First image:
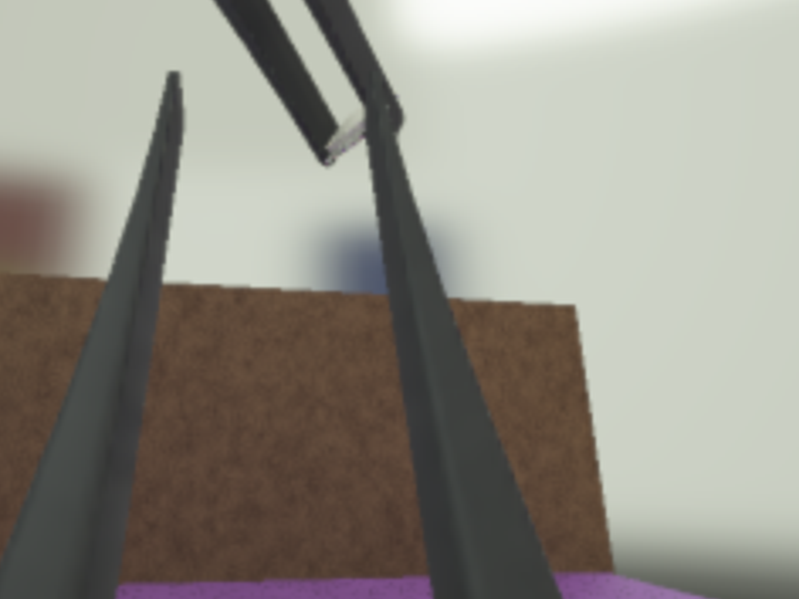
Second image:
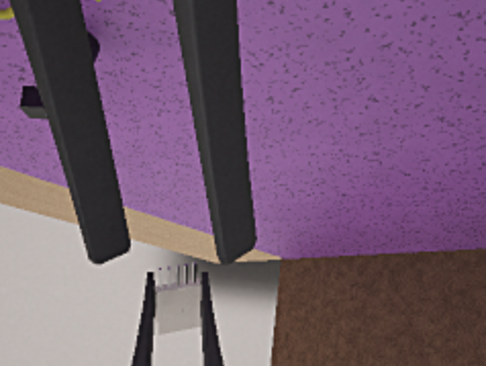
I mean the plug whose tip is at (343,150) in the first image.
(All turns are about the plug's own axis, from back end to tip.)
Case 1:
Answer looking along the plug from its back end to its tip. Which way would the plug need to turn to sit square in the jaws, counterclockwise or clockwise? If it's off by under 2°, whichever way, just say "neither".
Counterclockwise
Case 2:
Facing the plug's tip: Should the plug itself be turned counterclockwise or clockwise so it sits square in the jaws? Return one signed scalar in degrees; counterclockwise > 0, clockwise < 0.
-14
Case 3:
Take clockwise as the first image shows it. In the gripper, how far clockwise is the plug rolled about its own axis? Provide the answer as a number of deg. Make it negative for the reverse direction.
-14
